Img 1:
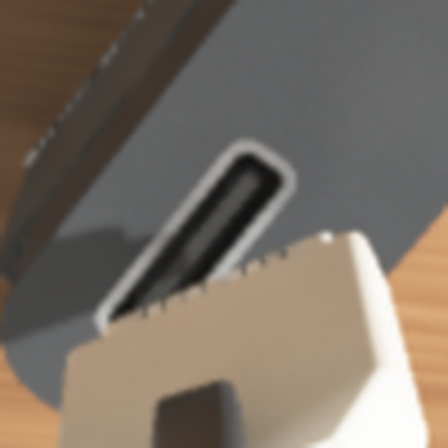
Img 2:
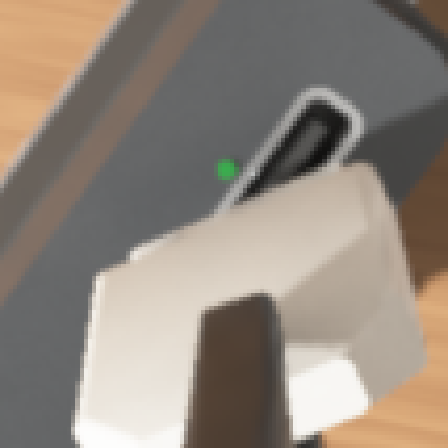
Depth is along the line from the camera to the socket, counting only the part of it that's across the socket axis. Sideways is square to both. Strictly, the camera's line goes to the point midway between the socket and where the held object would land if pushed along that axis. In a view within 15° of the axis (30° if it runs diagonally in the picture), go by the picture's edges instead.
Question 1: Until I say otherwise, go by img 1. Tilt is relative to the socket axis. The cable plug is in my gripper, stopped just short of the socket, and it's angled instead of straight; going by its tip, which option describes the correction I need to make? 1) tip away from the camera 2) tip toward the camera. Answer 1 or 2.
2
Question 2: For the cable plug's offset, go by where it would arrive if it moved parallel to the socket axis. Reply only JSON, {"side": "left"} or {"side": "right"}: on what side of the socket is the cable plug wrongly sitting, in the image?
{"side": "right"}
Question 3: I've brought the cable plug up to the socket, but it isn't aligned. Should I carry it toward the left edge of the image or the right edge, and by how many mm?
The left edge, 4 mm
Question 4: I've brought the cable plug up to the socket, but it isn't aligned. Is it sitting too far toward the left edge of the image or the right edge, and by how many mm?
The right edge, 4 mm
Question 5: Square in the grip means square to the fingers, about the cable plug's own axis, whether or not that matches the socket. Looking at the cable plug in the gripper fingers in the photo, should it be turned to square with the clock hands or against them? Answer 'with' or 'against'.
with
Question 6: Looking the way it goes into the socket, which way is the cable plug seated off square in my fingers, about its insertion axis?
Counterclockwise
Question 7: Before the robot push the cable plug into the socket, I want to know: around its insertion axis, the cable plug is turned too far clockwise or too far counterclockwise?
Too far clockwise
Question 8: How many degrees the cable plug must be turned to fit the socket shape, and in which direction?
29.3° counterclockwise
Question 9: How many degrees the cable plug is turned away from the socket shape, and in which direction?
29.3° clockwise
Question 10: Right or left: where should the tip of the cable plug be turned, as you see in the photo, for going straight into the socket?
right
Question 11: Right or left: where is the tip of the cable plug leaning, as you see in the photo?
left
